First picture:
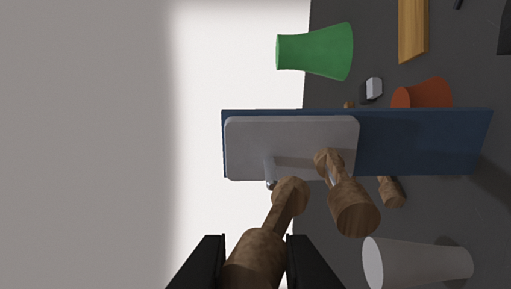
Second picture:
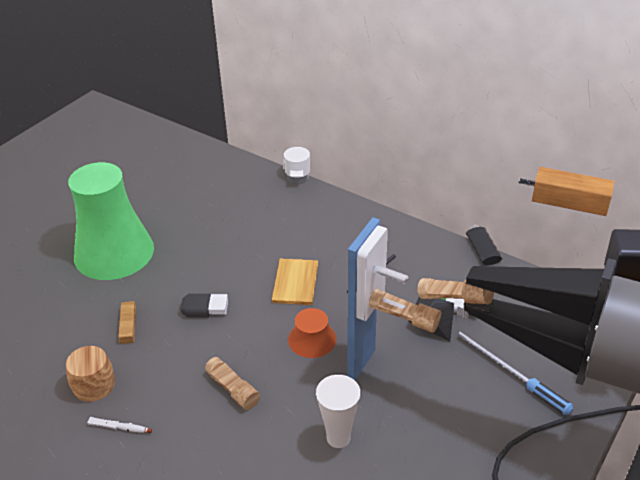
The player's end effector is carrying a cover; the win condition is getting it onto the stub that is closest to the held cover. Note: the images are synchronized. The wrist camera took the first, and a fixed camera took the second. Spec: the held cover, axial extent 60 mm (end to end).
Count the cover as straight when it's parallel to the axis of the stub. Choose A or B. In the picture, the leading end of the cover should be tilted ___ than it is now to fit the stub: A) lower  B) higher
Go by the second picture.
B
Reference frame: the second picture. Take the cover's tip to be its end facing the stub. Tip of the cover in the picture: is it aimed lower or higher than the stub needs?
lower
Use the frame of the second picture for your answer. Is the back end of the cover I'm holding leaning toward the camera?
Yes.
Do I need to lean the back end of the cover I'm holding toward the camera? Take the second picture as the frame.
No.
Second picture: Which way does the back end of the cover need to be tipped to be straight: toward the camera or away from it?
The back end needs to be tipped away from the camera.
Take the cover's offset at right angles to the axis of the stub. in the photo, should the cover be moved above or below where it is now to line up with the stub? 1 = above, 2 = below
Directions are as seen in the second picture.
1
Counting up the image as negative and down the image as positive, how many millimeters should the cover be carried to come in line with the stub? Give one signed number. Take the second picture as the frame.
-2 mm
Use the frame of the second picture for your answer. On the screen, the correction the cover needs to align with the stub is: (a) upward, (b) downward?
(a) upward
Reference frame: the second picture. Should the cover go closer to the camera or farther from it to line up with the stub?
Closer
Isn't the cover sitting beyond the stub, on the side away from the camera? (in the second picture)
Yes
